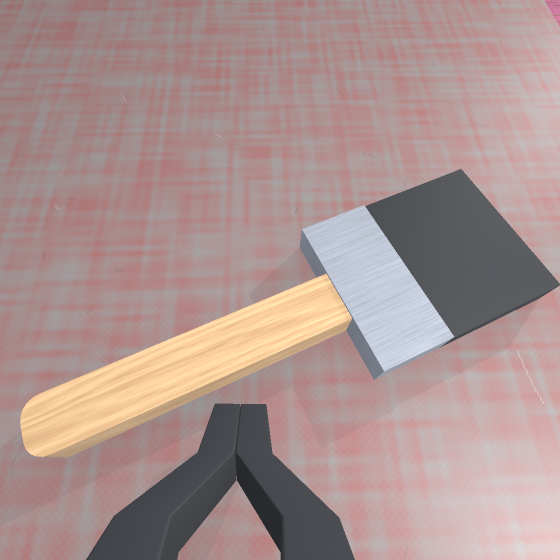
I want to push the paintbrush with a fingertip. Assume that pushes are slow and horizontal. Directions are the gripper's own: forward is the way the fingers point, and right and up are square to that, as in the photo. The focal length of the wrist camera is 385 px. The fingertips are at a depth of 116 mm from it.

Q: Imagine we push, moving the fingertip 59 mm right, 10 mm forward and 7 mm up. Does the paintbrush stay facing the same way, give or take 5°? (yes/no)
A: yes

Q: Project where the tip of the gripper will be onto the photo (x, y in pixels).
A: (431, 379)
